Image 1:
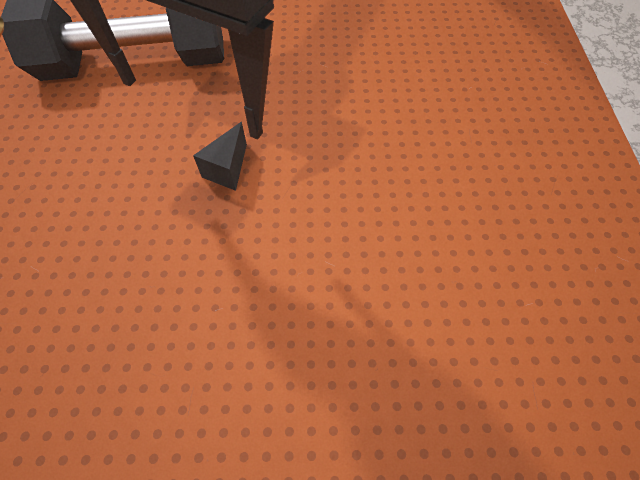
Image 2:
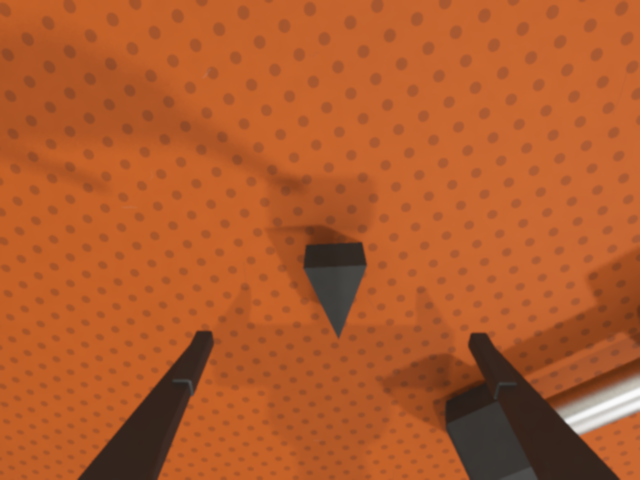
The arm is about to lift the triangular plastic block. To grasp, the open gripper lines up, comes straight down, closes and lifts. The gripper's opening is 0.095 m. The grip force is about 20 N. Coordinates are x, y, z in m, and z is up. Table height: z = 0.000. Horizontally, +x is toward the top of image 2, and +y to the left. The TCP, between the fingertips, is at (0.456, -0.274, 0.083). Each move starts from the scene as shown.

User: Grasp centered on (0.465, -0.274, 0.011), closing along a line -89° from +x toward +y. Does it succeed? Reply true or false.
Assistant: false

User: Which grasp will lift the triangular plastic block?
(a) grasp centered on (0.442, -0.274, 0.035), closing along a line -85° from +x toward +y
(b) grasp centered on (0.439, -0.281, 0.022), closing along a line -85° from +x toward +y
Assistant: (b)

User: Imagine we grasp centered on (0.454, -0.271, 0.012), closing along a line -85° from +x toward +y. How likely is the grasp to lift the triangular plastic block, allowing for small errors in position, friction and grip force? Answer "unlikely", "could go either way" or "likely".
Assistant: likely

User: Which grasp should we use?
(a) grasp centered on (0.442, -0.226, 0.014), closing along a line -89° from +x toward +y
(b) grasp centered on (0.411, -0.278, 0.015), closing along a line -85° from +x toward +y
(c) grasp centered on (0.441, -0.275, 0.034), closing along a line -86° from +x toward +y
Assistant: (b)

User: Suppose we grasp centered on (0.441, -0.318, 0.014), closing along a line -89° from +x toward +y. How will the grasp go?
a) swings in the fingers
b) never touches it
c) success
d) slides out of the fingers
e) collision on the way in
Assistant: e
